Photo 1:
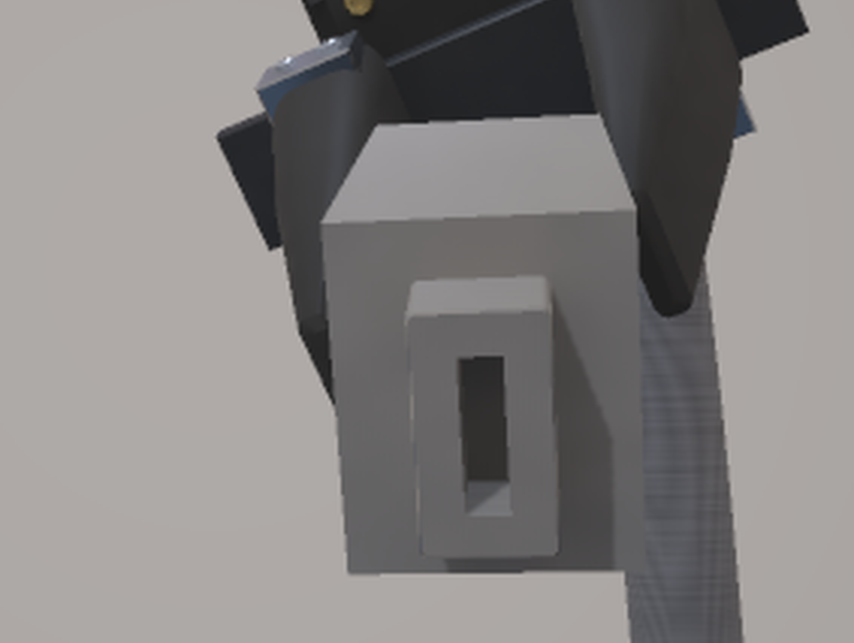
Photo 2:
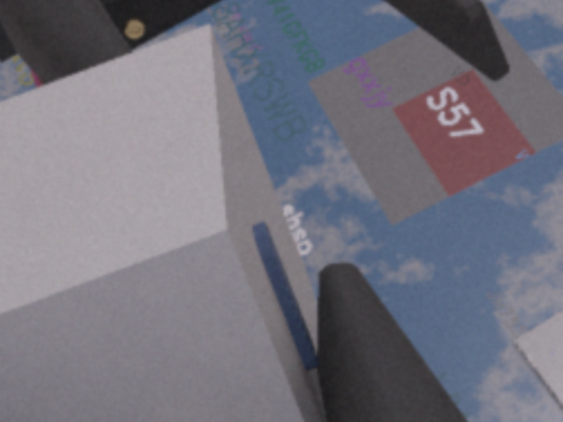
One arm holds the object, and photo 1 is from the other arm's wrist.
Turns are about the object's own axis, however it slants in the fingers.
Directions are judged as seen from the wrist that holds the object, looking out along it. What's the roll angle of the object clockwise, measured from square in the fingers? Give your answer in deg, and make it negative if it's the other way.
-20
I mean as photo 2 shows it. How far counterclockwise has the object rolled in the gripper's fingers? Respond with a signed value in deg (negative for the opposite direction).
+20
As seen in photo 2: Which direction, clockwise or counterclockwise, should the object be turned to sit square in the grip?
clockwise
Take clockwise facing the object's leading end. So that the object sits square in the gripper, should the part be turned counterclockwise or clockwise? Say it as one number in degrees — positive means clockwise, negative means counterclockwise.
-20
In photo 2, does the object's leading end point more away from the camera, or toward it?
away
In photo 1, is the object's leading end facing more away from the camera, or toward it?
toward
